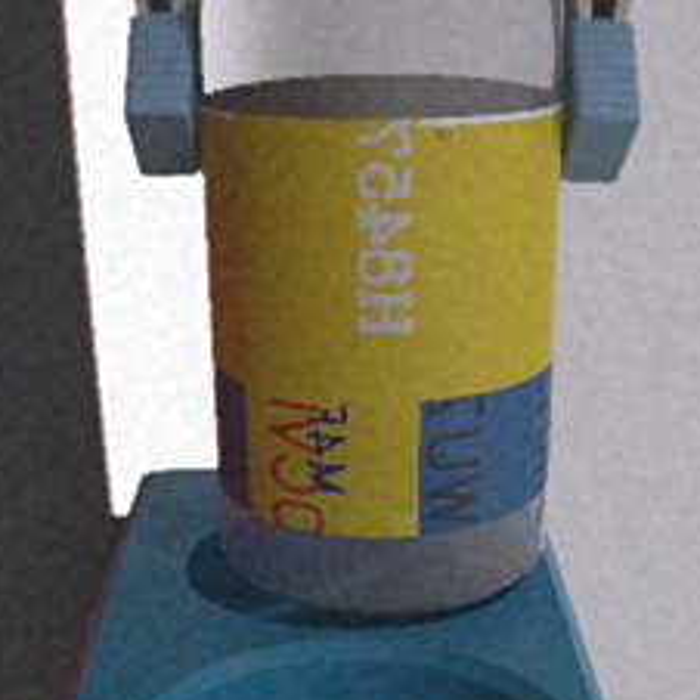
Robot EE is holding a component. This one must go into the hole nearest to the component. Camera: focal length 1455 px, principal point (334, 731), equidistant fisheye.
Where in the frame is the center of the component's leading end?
(382, 545)
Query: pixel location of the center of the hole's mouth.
(351, 550)
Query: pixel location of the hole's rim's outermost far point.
(353, 490)
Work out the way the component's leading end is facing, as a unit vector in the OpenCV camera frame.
[0.02, 0.84, 0.54]
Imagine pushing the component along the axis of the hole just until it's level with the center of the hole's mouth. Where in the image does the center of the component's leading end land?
(382, 559)
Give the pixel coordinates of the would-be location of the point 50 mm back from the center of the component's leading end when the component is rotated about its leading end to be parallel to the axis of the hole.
(387, 215)
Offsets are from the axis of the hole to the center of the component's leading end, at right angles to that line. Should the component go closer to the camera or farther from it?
Farther
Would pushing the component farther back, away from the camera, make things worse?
No
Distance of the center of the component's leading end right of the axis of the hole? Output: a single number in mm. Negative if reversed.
4.8
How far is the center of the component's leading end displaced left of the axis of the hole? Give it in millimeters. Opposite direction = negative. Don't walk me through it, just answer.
-4.8
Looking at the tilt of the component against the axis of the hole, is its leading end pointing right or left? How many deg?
right, 1 deg
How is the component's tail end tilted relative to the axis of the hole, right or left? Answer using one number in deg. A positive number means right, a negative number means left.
-1
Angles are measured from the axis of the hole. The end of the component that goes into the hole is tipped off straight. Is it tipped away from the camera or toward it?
away
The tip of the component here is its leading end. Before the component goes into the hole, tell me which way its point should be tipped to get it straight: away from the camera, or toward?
Toward
